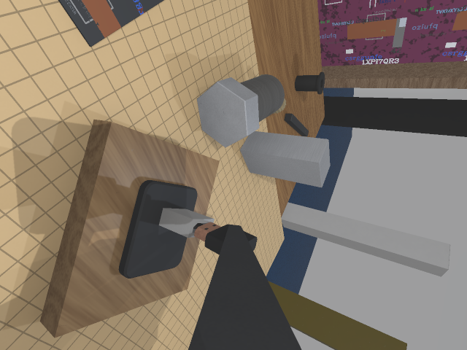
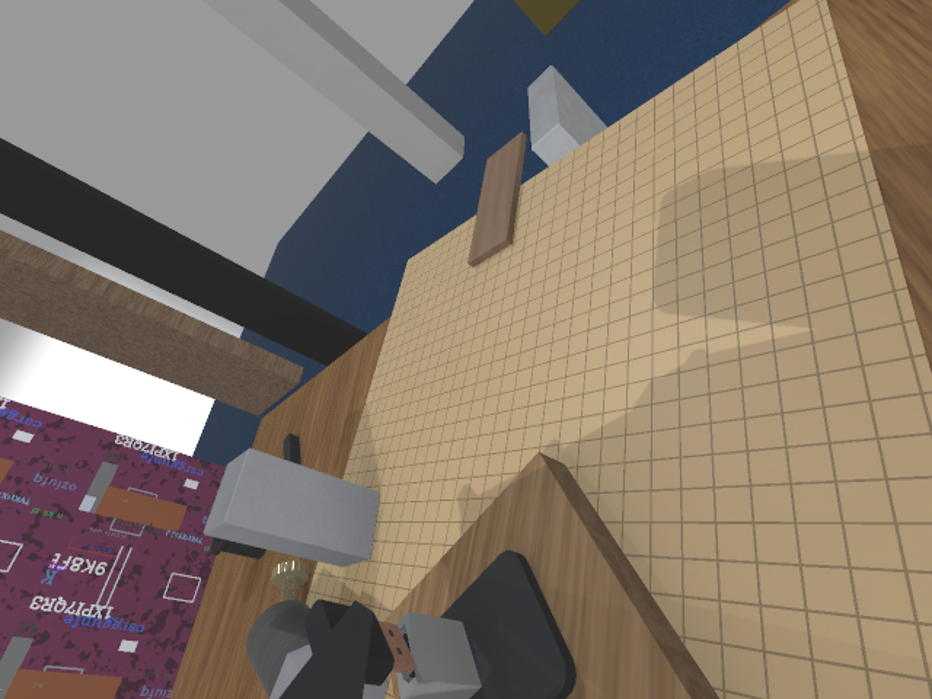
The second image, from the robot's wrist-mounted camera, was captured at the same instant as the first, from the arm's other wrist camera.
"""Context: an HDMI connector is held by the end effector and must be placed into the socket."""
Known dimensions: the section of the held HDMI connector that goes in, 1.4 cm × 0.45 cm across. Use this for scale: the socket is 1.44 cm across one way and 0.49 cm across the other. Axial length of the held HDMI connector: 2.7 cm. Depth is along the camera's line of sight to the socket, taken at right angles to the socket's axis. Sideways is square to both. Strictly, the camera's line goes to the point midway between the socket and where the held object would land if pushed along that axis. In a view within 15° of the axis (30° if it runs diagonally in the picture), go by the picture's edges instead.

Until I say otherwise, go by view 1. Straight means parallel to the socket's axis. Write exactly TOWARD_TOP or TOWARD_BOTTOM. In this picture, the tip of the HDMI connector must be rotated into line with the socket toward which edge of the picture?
TOWARD_BOTTOM

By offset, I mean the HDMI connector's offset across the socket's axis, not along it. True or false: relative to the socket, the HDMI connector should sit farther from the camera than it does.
False

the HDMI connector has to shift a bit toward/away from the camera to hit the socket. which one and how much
toward, 1 mm

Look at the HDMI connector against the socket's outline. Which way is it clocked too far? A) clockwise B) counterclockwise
B

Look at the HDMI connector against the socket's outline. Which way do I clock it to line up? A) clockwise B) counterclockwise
A

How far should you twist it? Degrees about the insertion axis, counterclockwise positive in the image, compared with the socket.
-16
